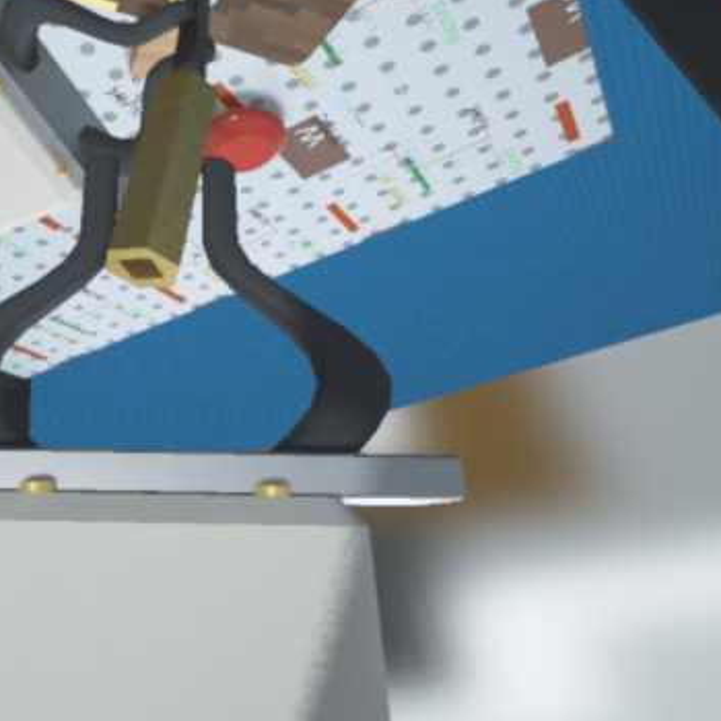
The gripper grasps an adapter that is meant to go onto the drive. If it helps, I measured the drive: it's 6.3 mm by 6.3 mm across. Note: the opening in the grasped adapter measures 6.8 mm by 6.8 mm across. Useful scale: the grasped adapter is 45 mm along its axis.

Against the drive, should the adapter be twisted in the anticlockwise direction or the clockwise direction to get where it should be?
anticlockwise

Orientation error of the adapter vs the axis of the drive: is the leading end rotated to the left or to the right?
right

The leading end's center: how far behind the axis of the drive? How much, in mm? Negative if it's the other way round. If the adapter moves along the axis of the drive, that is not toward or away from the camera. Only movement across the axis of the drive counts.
0

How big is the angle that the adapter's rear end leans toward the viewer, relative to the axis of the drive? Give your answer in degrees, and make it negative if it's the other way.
-22

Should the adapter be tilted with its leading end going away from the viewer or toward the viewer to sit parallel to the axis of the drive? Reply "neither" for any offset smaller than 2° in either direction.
away
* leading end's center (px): (186, 93)
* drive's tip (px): (188, 76)
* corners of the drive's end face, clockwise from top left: (170, 71), (194, 59), (207, 81), (183, 93)
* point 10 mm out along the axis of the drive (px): (186, 93)
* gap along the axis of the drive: 10 mm
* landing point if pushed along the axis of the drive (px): (188, 76)
